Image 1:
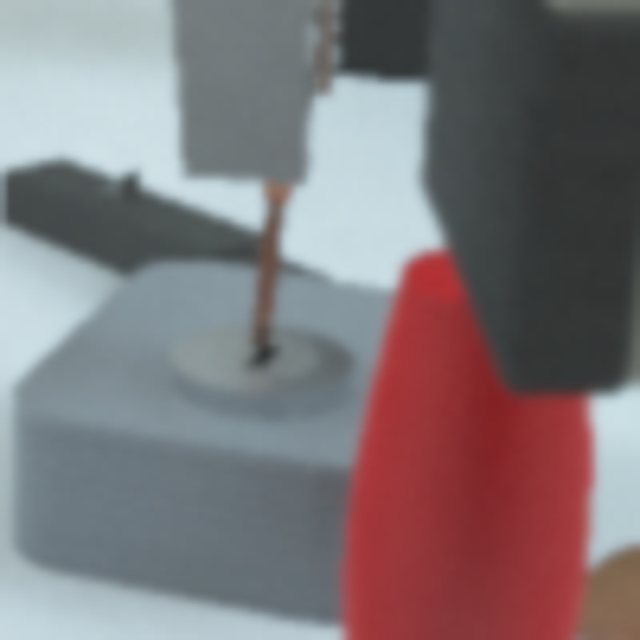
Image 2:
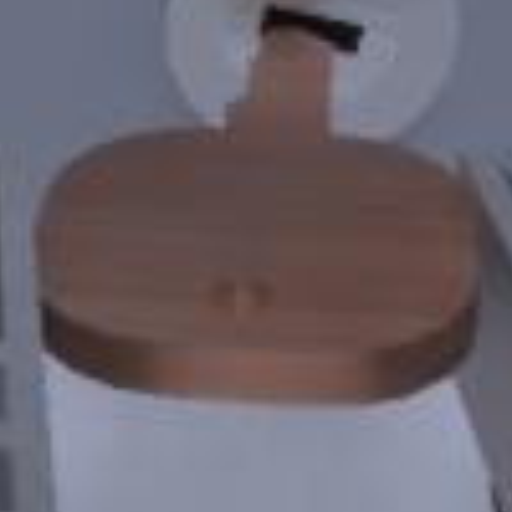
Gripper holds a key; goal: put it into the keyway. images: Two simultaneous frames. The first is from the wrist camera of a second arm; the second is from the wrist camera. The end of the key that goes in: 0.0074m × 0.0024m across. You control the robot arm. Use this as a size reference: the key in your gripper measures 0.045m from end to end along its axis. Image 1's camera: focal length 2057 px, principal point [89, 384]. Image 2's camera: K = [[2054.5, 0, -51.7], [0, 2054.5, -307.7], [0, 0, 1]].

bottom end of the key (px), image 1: [259, 344]
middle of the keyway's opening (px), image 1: [263, 357]
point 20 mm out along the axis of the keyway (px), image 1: [271, 198]
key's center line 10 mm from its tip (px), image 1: [269, 263]
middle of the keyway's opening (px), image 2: [311, 30]
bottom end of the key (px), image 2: [286, 42]
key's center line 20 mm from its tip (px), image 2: [266, 166]
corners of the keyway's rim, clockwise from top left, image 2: [266, 4], [365, 25], [355, 55], [257, 34]
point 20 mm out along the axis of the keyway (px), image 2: [345, 168]
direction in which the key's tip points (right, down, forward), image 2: [0.22, -0.25, 0.94]
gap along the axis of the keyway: 1 mm
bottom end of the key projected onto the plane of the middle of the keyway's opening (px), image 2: [285, 36]
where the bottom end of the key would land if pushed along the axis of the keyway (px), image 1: [259, 350]
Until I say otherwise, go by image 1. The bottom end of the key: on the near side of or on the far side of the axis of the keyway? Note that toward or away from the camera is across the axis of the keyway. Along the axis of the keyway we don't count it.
far side
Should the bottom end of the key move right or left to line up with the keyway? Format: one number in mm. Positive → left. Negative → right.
0
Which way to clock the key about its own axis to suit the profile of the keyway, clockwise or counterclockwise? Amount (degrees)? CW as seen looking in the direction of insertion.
16 degrees clockwise
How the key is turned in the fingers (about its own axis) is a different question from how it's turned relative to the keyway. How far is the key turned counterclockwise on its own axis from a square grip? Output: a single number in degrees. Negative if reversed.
+5
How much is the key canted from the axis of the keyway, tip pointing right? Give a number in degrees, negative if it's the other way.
-3
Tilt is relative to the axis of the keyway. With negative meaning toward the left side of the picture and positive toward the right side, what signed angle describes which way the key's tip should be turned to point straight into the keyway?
+3°
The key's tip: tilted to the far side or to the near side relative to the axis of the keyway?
near side
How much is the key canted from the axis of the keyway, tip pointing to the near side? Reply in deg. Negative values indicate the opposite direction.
+9
